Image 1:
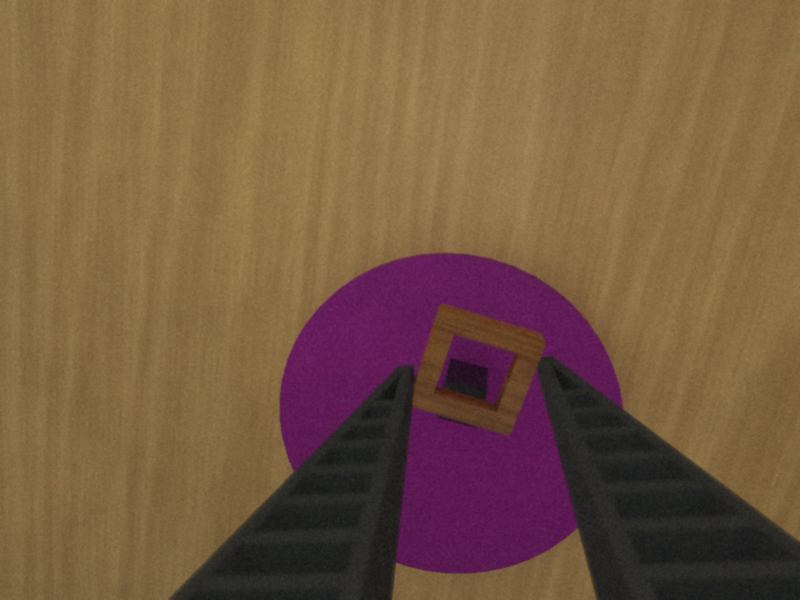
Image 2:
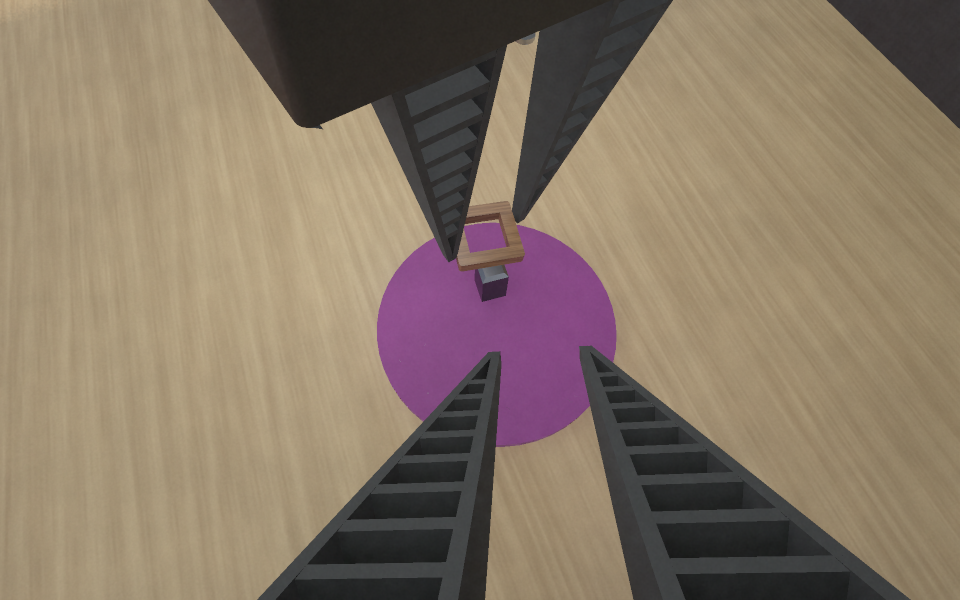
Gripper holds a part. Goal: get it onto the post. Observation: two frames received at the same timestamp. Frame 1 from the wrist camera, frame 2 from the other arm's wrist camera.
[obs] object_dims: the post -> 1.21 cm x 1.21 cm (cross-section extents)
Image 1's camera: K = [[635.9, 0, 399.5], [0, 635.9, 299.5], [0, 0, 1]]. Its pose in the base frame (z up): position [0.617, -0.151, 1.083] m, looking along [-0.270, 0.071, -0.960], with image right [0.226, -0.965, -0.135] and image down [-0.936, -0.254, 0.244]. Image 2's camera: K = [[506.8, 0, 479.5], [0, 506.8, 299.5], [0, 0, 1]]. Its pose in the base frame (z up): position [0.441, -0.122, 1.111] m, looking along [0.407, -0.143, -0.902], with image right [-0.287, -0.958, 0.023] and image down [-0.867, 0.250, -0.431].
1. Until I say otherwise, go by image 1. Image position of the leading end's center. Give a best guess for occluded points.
(475, 366)

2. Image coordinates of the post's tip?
(461, 406)

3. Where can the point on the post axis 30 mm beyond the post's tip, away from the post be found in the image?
(456, 457)

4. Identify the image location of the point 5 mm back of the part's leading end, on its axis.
(475, 373)

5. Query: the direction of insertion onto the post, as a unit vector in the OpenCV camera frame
[0.14, -0.24, 0.96]

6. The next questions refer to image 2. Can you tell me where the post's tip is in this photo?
(492, 266)

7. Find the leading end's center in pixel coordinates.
(484, 238)

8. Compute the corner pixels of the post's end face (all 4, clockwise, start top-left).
(479, 261), (498, 256), (504, 272), (485, 277)

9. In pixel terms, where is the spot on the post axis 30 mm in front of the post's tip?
(495, 229)

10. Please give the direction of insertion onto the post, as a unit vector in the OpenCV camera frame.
[-0.02, 0.43, 0.90]

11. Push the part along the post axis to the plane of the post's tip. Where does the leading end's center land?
(483, 241)

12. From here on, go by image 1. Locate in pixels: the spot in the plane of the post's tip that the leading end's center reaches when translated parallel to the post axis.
(475, 363)

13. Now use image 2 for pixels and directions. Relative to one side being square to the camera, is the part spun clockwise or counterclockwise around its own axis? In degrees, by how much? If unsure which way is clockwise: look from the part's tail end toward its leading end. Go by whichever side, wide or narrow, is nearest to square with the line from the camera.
23° counterclockwise

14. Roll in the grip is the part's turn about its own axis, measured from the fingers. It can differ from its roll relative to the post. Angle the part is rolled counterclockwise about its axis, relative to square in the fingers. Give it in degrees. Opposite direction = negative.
-22

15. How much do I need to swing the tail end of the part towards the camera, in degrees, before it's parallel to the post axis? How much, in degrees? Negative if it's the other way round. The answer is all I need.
-1

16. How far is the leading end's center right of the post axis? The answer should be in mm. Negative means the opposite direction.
-4.5

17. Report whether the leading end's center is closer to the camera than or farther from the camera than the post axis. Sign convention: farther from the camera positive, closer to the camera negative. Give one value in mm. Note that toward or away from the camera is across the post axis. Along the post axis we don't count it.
13.0

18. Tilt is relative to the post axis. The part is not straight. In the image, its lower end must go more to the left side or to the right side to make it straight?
right

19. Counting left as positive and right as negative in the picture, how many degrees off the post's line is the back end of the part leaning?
-4°
